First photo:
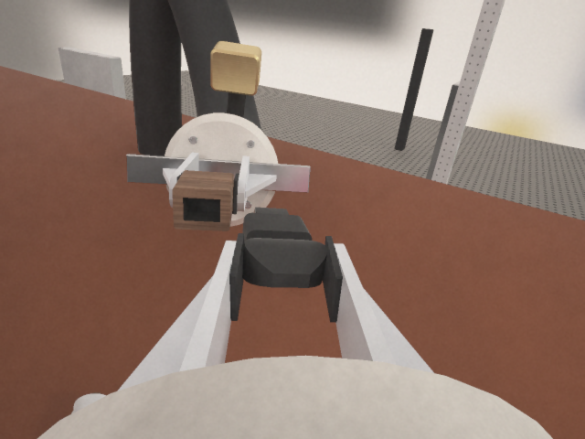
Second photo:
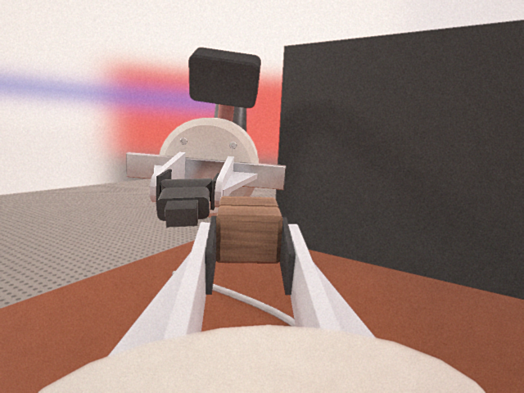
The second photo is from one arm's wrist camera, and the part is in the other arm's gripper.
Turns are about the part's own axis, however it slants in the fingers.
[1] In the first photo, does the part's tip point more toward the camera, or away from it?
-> away
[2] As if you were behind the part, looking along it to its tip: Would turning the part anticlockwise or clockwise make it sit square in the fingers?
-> anticlockwise
